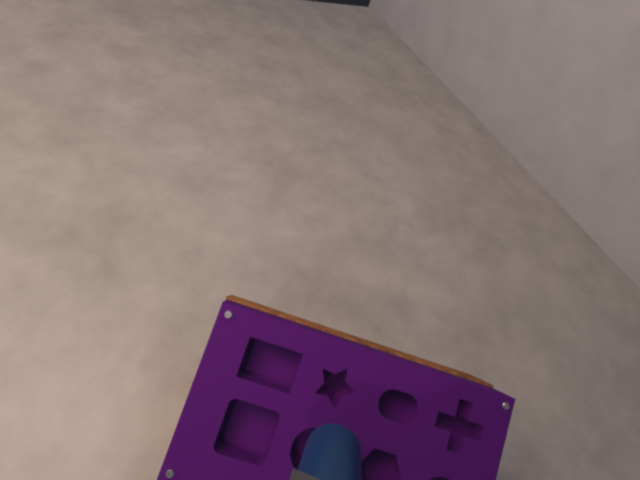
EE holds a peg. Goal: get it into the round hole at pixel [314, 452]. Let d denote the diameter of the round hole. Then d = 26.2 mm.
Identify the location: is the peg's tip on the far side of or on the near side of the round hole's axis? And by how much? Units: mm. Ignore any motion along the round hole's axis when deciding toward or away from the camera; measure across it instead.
Near side, 13.5 mm
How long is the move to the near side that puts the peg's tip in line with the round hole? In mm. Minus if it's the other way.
-13.5
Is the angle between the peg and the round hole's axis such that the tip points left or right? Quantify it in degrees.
Right, 13.6 deg
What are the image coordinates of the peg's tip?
(333, 452)
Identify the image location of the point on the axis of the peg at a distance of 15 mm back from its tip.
(330, 470)
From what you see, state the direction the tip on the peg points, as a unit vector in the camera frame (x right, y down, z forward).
[0.11, 0.06, 0.99]
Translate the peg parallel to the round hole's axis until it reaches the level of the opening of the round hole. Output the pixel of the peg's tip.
(322, 422)
